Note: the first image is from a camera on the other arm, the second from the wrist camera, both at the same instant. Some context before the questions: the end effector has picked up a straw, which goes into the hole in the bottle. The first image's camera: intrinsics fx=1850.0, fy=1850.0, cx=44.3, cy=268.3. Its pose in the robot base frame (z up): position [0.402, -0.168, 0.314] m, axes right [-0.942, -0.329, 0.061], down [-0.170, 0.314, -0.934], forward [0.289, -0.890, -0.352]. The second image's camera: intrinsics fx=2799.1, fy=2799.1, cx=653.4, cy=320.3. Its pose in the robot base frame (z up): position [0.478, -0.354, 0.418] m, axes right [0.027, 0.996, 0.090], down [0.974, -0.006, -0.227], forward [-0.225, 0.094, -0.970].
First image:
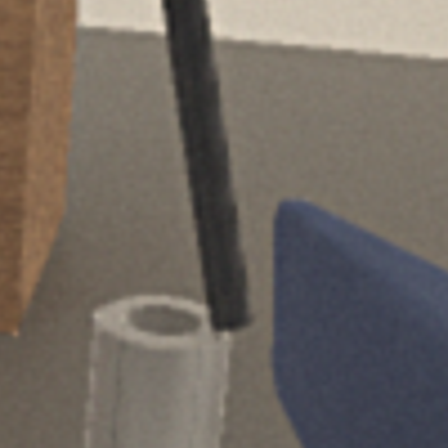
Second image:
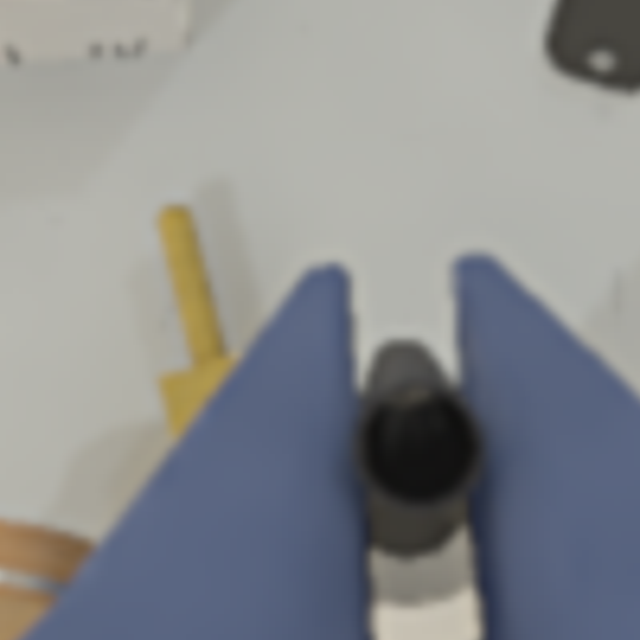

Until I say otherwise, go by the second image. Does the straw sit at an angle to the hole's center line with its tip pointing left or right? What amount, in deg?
0.5° left
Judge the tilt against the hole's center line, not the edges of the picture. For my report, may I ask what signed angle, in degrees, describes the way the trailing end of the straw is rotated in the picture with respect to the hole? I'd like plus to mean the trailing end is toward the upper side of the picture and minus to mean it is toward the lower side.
-13.8°
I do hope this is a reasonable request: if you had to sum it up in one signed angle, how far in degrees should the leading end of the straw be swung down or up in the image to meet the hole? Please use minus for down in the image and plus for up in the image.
-13.8°
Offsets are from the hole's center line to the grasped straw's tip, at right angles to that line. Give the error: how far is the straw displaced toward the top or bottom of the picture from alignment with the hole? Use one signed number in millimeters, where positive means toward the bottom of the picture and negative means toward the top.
-7.6 mm
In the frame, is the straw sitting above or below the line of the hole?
Above
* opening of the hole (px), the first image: (163, 319)
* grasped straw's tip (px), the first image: (231, 323)
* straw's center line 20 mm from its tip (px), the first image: (205, 147)
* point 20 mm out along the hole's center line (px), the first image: (178, 147)
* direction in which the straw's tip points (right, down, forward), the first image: [0.17, 0.95, 0.28]
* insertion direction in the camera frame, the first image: [-0.06, 0.93, 0.35]
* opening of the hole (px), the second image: (406, 490)
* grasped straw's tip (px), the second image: (403, 373)
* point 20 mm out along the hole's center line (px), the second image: (408, 433)
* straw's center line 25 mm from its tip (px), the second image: (406, 387)
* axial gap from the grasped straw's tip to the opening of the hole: 0.09 cm
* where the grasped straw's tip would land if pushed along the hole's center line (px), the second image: (403, 376)
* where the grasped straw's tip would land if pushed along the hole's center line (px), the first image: (230, 331)
